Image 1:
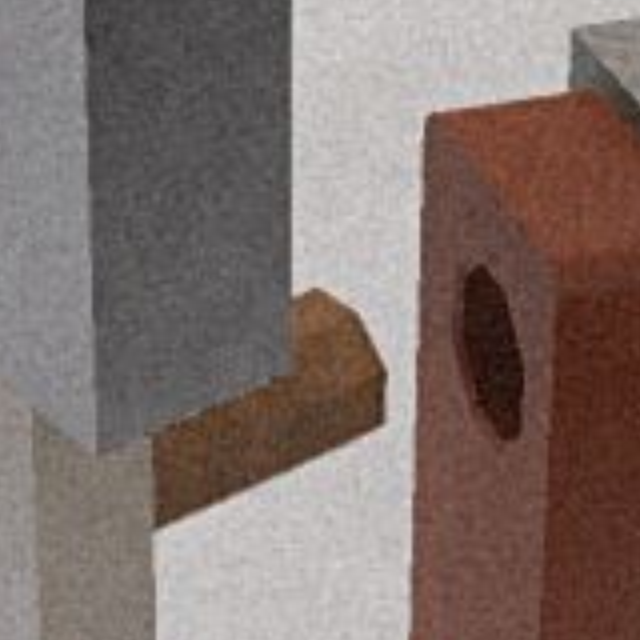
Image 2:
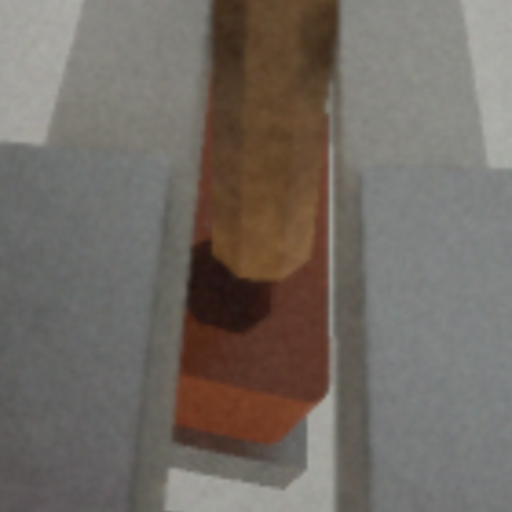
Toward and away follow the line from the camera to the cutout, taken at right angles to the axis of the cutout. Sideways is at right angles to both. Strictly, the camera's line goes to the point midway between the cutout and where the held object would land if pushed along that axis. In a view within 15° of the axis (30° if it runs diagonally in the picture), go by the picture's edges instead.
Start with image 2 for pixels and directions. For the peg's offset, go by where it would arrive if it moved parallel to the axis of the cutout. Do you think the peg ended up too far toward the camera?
Yes
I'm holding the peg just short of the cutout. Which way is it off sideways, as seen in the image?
Right.
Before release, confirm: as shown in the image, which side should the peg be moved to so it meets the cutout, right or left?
Left
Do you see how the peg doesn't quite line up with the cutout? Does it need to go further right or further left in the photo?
It needs to go further left.
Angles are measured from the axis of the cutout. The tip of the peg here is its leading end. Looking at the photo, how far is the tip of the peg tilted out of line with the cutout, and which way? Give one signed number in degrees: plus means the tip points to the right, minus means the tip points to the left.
19°
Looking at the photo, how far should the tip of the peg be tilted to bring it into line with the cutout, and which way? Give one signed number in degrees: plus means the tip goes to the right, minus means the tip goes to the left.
-19°
